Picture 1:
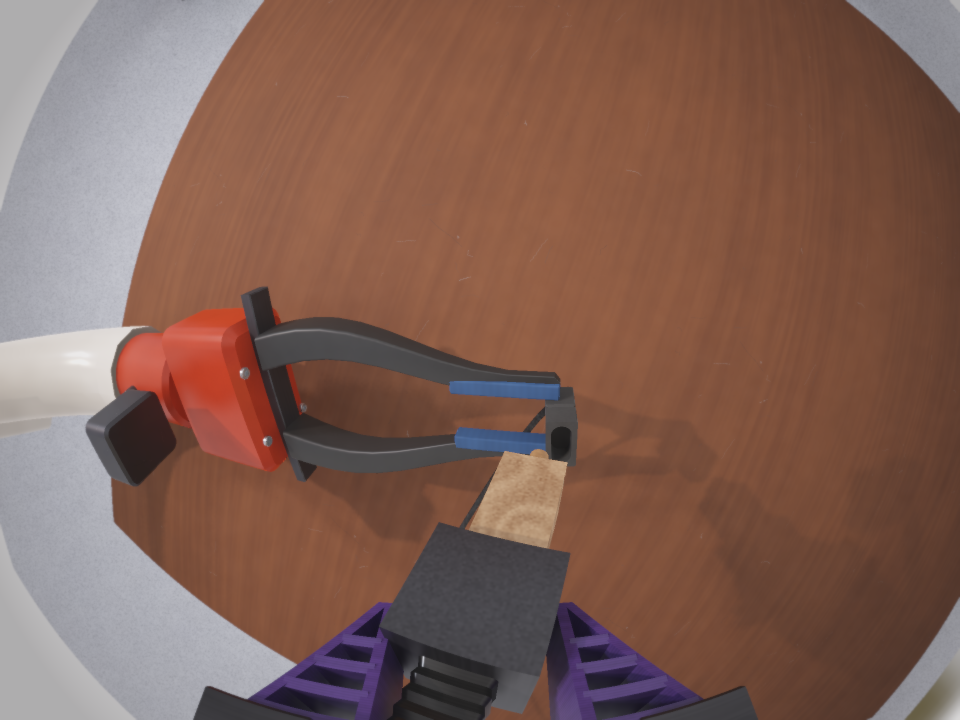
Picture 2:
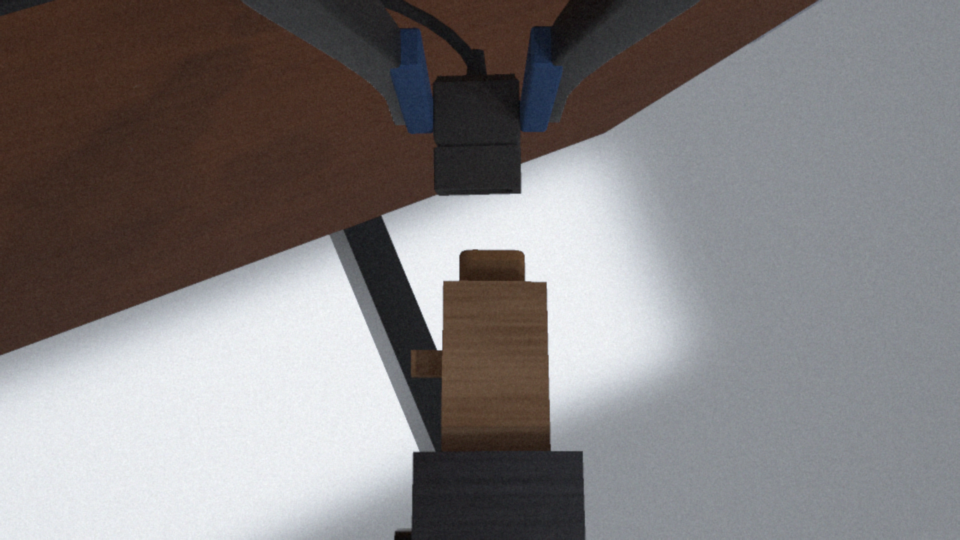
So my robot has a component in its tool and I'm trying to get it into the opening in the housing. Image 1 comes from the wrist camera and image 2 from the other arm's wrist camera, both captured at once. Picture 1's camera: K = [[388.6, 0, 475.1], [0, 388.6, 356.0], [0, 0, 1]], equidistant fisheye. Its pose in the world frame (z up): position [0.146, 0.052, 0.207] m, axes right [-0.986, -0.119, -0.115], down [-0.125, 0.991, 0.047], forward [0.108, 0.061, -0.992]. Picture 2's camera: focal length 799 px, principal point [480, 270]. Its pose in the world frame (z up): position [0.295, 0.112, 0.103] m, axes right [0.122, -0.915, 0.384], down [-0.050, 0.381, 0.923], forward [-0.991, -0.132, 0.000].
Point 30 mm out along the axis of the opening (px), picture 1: [564, 514]
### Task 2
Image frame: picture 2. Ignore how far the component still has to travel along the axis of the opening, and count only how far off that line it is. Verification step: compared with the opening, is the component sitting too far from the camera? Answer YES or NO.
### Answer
NO
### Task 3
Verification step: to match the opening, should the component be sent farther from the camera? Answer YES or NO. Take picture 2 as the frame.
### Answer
YES
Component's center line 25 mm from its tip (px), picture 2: [492, 377]
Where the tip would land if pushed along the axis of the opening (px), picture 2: [490, 186]
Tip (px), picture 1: [538, 466]
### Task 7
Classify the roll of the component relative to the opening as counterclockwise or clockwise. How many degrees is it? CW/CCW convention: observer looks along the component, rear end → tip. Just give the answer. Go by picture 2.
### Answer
6 deg clockwise
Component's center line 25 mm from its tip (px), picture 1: [516, 531]
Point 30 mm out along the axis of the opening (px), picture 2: [481, 334]
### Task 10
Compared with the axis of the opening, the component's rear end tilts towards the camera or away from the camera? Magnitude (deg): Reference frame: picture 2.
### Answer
10 deg towards
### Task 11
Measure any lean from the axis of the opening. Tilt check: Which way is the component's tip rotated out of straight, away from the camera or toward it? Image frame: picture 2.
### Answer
The tip is rotated 10° away from the camera.
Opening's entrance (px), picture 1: [561, 445]
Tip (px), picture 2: [492, 252]
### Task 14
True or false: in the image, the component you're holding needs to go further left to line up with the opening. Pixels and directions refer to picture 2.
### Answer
True
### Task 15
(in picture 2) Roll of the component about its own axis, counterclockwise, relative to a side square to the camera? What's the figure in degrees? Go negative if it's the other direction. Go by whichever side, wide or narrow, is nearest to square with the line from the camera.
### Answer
-4
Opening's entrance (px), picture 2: [478, 191]
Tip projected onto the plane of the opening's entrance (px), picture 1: [539, 438]
